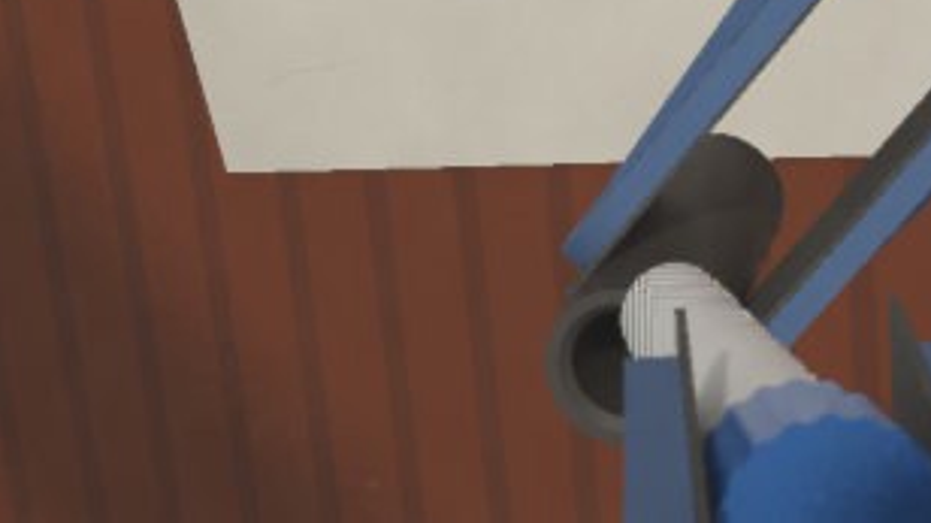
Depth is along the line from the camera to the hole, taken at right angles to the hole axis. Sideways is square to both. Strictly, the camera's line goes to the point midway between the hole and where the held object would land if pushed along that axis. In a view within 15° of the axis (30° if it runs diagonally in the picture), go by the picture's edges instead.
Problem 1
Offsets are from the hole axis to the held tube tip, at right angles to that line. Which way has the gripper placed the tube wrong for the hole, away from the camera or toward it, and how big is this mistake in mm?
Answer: Toward the camera, 15.3 mm.
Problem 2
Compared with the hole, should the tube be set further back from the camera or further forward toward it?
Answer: Further back
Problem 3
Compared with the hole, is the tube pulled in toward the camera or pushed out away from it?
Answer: Pulled in
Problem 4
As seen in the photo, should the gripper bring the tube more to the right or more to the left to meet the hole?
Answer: It should bring it more to the left.
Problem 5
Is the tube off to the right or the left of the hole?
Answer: It's off to the right.
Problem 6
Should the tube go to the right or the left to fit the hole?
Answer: It should go to the left.
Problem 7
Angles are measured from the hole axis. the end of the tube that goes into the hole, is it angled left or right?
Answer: left
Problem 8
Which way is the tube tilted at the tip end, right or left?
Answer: Left
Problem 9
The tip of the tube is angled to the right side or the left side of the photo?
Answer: It is angled to the left side.
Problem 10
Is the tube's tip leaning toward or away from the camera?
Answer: It's leaning away from the camera.
